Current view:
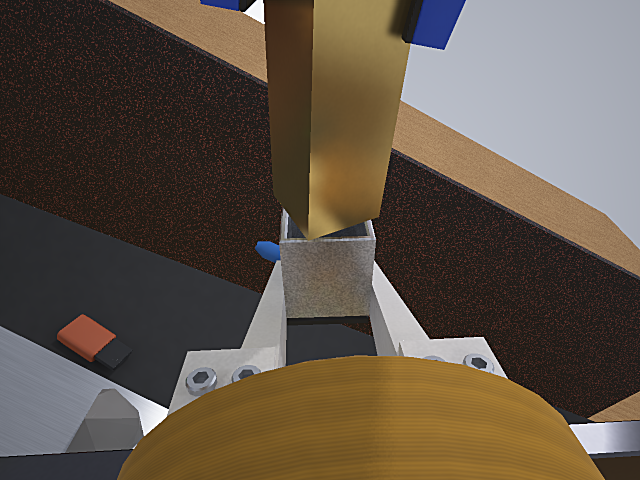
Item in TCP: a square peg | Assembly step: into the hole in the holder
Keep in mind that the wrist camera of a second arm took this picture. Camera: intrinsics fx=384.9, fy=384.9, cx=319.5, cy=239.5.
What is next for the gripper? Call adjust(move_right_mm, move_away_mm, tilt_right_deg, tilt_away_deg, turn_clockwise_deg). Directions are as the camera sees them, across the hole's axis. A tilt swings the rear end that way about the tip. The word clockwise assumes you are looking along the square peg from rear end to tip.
adjust(0.2, 4.1, -3, 6, 27)
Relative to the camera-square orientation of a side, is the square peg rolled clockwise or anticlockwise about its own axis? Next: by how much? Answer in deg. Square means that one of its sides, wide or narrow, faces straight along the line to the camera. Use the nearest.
31° anticlockwise
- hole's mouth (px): (325, 213)
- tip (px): (324, 205)
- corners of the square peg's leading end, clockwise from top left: (273, 194), (338, 176), (378, 216), (308, 240)
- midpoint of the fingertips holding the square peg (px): (325, 20)
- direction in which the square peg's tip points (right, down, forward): [-0.04, 0.73, 0.68]
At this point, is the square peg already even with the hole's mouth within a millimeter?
no
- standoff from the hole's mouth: 5.1 mm
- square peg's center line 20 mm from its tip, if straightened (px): (324, 126)
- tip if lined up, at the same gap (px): (325, 197)
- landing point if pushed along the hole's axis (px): (324, 222)
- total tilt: 7°
